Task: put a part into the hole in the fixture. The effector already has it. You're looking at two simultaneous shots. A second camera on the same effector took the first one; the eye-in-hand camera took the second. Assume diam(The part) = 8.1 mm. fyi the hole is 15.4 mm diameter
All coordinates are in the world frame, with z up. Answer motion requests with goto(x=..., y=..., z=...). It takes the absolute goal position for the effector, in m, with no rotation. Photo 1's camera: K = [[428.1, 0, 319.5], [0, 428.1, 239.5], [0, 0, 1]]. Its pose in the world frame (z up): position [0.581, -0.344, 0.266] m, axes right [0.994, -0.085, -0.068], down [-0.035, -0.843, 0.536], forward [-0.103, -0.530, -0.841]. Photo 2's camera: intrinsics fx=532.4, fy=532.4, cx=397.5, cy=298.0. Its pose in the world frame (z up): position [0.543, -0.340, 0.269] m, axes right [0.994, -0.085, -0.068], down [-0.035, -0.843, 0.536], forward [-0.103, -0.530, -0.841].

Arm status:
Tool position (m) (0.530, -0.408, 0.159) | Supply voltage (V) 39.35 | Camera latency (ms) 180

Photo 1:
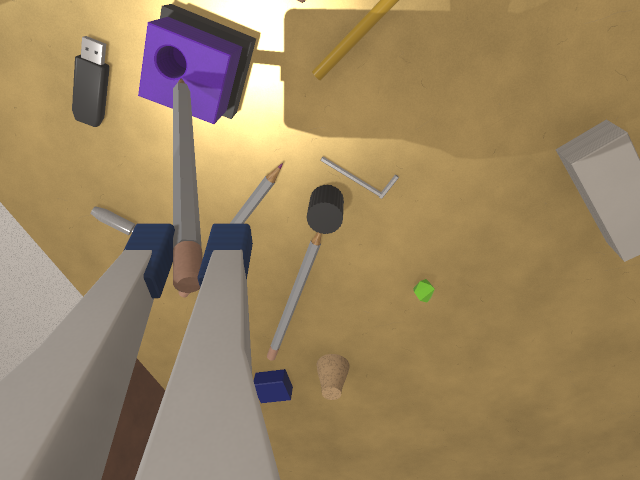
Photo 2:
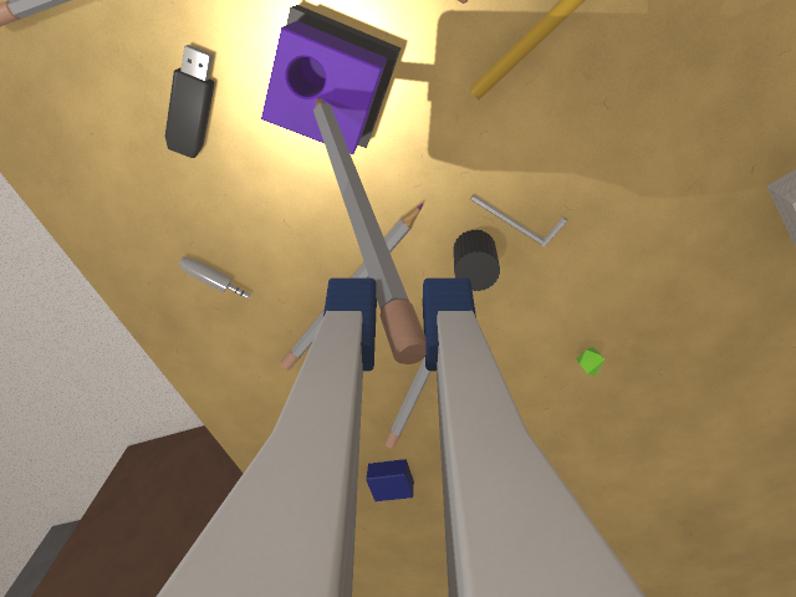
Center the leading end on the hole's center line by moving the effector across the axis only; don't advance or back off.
goto(x=0.526, y=-0.400, z=0.159)
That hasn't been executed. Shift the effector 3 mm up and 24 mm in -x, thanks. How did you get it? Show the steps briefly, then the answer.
Now at (0.530, -0.408, 0.159)
Move by (-0.024, 0.000, 0.003)
x: 0.530 - 0.024 = 0.506
y: -0.408 + 0.000 = -0.408
z: 0.159 + 0.003 = 0.162
=> goto(x=0.506, y=-0.408, z=0.162)
